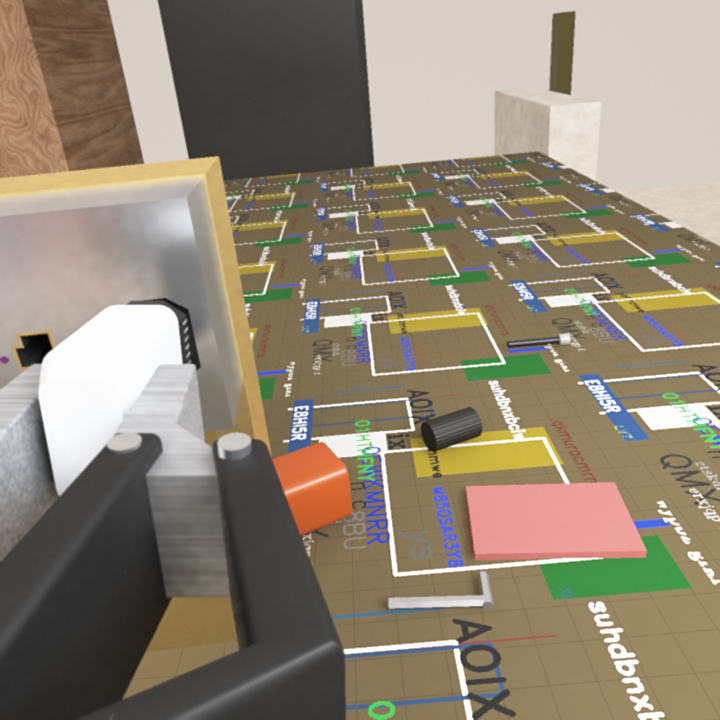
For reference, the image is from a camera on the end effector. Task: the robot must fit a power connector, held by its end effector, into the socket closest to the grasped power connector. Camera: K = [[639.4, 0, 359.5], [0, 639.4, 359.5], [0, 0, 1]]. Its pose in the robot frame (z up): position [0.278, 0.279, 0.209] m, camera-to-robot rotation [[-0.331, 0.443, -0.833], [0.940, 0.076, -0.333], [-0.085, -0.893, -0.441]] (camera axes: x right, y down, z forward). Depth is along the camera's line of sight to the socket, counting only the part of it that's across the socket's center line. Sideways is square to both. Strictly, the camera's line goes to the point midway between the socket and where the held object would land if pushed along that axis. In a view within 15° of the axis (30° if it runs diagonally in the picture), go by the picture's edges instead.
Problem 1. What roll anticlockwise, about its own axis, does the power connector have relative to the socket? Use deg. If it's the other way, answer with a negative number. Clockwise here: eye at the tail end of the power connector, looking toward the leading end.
-5
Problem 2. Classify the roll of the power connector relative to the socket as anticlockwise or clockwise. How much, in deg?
Clockwise, 5°
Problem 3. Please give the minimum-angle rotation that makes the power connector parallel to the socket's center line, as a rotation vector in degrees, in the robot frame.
[-2, 6, 2]
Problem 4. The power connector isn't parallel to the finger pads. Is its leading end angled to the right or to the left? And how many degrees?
Left, 2°
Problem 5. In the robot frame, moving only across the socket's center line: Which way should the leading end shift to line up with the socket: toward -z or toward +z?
-z
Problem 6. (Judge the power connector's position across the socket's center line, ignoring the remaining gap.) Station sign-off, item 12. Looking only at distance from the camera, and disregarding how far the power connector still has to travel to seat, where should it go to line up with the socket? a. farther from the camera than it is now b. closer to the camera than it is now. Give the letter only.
a
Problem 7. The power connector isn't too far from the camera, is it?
No, it isn't.
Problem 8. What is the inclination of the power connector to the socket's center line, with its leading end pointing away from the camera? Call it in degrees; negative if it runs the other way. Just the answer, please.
4
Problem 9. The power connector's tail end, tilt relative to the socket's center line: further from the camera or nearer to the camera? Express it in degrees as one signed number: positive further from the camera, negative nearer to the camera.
-4
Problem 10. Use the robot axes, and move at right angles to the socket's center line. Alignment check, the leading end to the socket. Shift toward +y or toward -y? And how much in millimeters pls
-y, 2 mm
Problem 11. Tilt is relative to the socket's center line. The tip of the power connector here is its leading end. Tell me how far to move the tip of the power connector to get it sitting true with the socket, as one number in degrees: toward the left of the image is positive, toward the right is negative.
5°
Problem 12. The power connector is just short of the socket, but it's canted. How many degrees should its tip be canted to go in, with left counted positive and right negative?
+5°
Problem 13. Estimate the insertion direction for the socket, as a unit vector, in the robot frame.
[-0.91, -0.41, 0.00]
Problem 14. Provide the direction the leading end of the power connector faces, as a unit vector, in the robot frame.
[-0.92, -0.37, -0.11]
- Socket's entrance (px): [170, 341]
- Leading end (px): [163, 348]
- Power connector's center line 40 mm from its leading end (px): [105, 420]
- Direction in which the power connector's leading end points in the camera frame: [-0.03, -0.34, 0.94]
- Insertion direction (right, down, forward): [-0.08, -0.44, 0.90]
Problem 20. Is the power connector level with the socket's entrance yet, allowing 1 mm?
No
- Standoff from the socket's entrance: 16 mm
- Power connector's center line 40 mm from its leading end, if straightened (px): [120, 440]
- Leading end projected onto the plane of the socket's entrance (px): [175, 322]
